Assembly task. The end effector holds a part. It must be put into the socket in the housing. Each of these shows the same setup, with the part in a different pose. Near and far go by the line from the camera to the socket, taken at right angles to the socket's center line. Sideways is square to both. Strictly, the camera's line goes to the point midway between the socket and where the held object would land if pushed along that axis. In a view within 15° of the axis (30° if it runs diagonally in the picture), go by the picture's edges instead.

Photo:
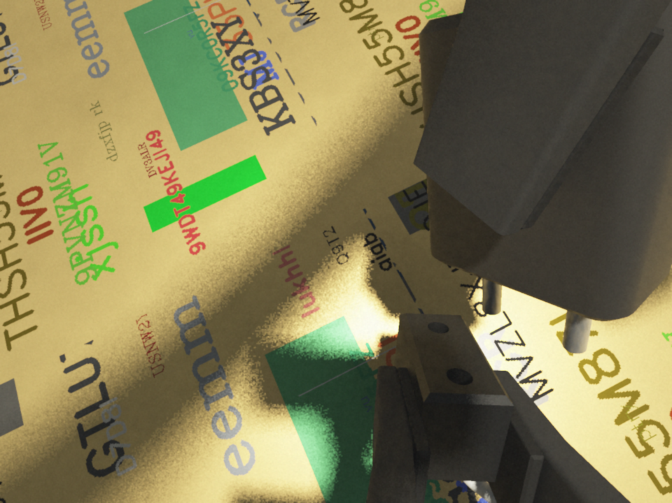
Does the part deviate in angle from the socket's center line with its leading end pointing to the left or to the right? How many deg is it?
7 degrees right

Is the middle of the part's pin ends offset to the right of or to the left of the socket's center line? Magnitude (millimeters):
15.9 mm right

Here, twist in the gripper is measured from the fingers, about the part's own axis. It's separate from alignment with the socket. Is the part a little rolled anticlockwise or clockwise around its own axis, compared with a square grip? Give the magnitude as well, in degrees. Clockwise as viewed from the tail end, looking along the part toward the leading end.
4 degrees anticlockwise
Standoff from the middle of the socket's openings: 6.7 mm

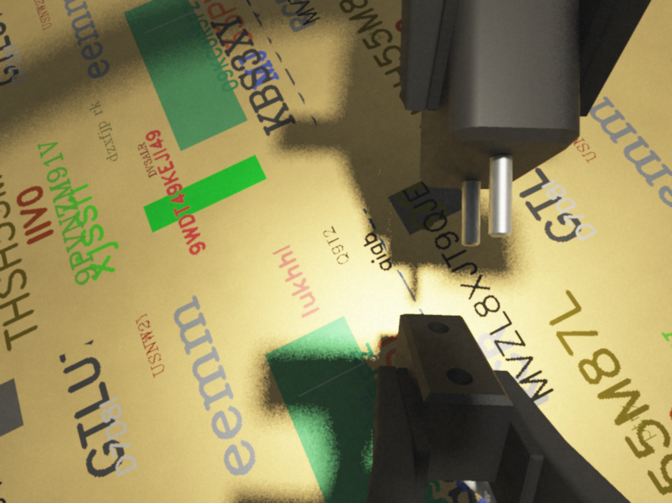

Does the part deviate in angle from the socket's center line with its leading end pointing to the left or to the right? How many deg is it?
8 degrees right

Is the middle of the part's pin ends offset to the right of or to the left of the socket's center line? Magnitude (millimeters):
3.7 mm right

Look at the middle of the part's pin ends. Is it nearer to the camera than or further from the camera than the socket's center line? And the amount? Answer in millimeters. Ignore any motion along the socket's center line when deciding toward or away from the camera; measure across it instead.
8.8 mm further

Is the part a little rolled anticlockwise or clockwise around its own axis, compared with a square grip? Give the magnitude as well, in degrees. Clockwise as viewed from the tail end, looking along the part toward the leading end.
0 degrees
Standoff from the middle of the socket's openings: 24.5 mm

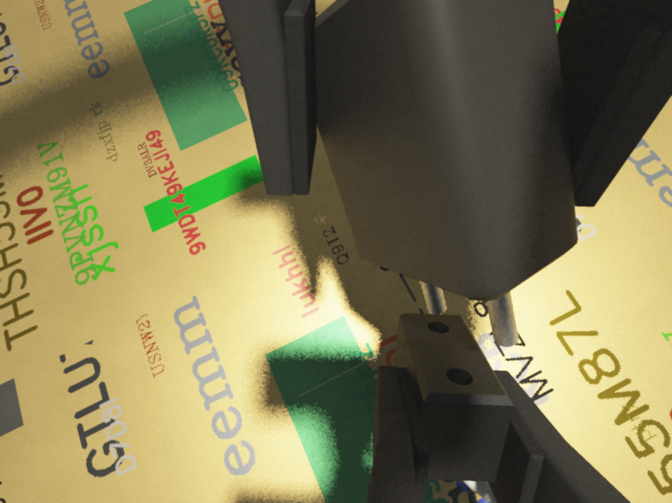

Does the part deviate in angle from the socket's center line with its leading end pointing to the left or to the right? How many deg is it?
18 degrees right

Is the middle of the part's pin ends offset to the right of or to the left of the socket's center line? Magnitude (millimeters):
3.4 mm right

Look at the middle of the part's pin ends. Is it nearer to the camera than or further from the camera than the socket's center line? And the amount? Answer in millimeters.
3.7 mm nearer

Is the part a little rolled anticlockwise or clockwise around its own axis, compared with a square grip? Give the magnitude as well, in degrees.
30 degrees anticlockwise
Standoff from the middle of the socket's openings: 9.6 mm

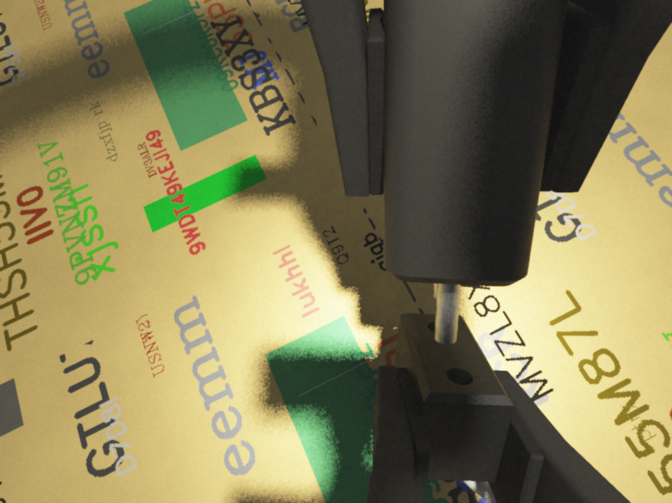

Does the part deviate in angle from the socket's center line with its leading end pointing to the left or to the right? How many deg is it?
4 degrees right

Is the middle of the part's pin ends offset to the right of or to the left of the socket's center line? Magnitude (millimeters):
2.0 mm left

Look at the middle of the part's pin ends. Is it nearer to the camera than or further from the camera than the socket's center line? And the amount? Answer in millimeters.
0.8 mm further

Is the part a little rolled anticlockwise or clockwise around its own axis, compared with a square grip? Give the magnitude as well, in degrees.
7 degrees clockwise
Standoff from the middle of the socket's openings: 7.7 mm

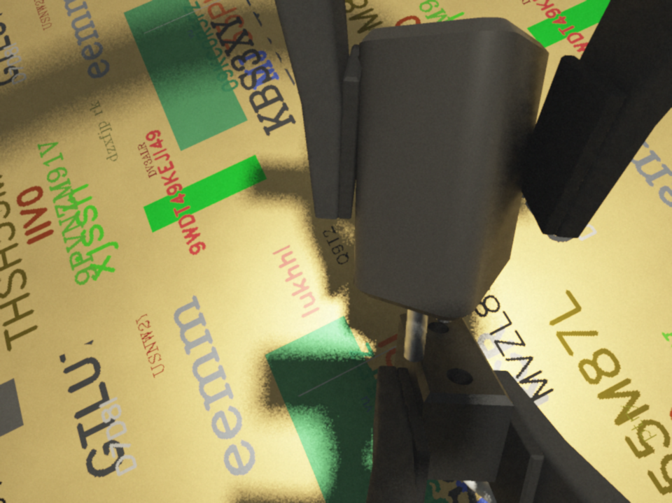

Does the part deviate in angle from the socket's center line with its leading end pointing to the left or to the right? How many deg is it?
1 degree right

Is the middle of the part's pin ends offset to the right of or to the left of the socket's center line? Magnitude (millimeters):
4.5 mm left

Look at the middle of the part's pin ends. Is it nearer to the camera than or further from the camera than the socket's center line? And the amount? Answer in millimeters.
2.8 mm further

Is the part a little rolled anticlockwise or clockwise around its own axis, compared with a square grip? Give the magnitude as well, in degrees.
30 degrees clockwise
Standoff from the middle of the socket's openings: 0.6 mm

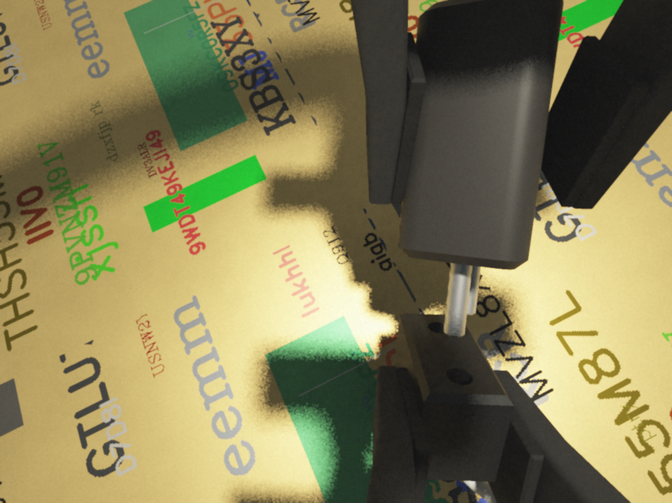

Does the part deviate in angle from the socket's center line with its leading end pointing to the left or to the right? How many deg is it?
3 degrees right

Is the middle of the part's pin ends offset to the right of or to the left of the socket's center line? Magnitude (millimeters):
1.8 mm right

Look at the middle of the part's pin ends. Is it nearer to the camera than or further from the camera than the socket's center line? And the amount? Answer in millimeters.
4.6 mm further

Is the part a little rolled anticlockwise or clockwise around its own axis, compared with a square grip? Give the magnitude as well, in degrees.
26 degrees clockwise
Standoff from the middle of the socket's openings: 5.0 mm

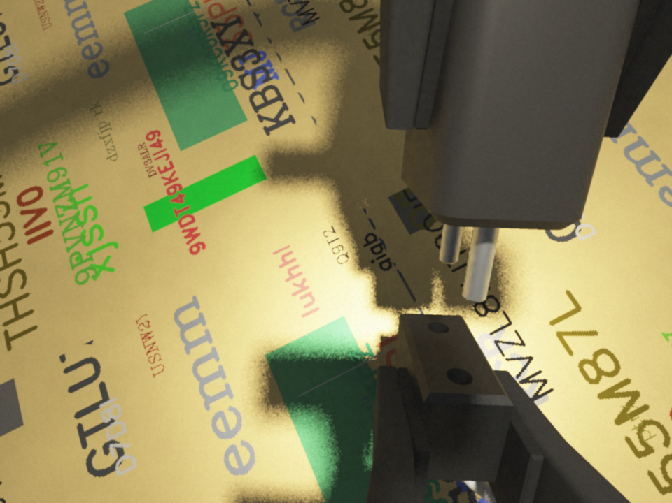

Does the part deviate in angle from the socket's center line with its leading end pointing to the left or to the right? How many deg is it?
0 degrees

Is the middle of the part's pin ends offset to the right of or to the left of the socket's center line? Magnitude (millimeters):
0.0 mm

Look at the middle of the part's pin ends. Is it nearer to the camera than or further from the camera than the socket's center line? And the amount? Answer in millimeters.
0.0 mm

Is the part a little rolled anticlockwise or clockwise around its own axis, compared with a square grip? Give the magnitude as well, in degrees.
0 degrees
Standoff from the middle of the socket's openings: 18.3 mm

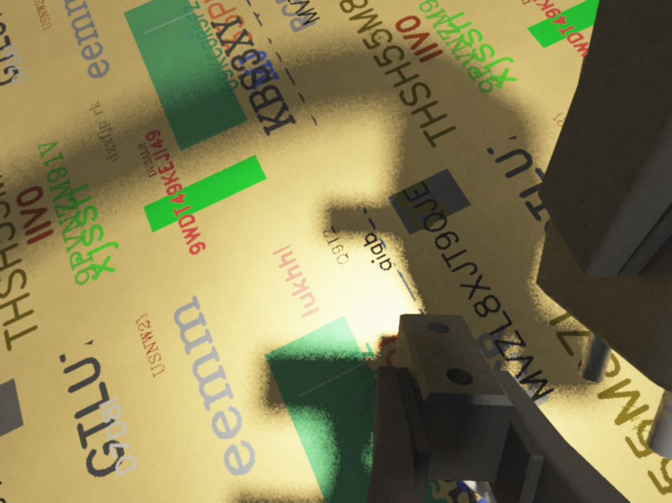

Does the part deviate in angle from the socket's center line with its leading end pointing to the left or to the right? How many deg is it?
1 degree right

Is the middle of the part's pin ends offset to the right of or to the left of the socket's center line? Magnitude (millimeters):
33.1 mm right

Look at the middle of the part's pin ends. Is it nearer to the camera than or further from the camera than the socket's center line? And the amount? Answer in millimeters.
1.2 mm nearer
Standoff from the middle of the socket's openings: 0.7 mm
